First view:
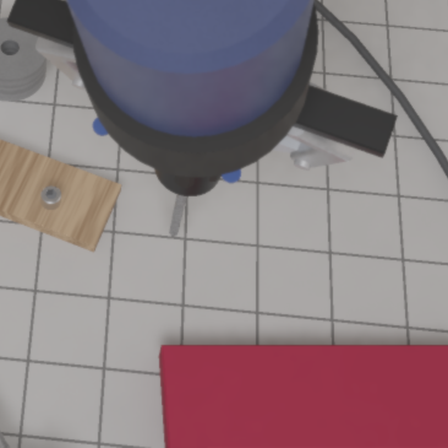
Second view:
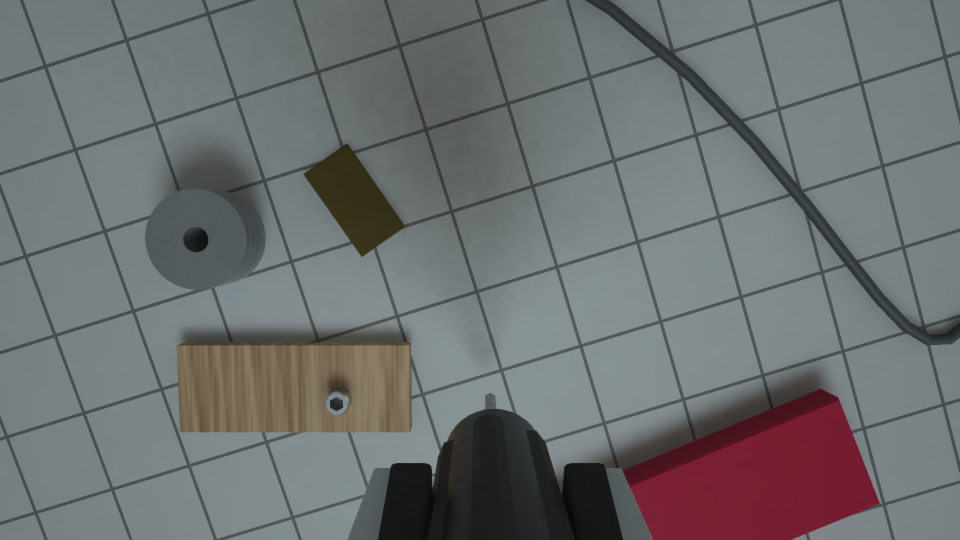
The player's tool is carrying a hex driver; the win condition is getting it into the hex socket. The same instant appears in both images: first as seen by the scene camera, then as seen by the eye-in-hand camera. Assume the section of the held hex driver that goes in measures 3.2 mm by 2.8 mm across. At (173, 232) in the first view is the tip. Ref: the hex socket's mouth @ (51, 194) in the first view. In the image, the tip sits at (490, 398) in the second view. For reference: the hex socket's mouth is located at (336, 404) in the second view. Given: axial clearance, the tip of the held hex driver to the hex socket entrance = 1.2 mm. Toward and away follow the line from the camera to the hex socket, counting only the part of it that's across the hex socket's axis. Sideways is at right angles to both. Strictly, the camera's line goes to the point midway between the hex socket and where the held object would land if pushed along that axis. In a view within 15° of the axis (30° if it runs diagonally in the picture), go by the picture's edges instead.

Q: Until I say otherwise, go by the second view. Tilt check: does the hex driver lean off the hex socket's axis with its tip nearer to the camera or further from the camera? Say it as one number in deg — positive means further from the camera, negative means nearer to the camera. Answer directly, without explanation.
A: 0
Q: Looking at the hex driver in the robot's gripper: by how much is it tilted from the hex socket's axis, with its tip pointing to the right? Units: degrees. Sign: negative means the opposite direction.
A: 0
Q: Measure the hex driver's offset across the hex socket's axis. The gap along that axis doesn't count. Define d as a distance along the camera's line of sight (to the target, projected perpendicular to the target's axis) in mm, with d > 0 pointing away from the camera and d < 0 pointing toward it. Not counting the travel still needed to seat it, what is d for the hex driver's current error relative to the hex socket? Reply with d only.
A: -17
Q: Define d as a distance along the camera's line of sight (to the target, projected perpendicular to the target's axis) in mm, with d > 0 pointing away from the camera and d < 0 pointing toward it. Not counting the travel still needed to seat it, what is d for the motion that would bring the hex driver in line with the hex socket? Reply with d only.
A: 17
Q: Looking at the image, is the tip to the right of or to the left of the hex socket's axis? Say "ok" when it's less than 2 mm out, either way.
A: right
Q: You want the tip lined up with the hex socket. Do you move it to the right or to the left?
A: left
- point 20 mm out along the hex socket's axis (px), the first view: (53, 163)
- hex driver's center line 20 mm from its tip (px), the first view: (180, 203)
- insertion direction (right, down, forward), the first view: [-0.01, 0.60, 0.80]
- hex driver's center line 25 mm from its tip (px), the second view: (492, 428)
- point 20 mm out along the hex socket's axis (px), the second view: (317, 428)
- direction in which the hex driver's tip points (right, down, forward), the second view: [0.00, -0.08, 1.00]
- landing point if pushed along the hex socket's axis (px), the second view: (490, 396)
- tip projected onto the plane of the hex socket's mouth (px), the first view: (173, 234)
